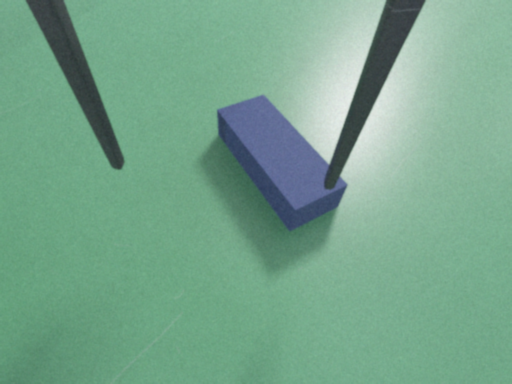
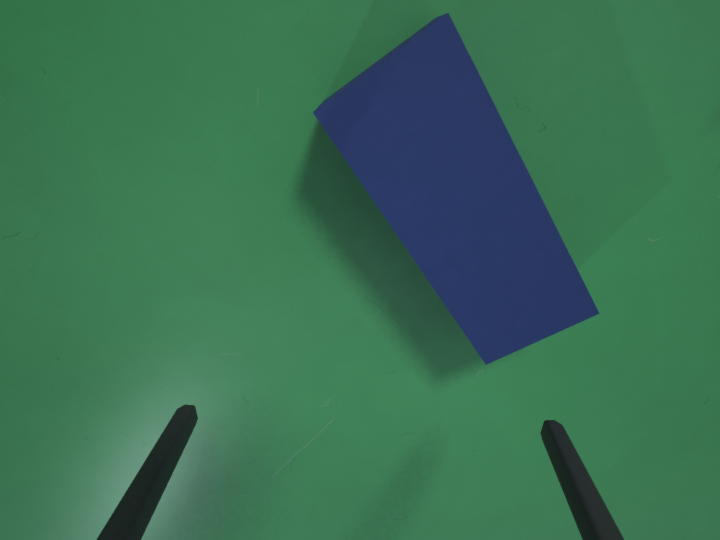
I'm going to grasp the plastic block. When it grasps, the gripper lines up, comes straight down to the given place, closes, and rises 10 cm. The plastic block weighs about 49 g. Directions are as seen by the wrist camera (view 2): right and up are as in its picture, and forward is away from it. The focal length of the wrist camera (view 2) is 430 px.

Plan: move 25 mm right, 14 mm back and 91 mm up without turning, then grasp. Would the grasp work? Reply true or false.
false

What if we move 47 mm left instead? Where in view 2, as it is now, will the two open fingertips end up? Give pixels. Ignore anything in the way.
(8, 413) and (350, 427)

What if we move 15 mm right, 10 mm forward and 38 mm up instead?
(264, 259) and (580, 269)
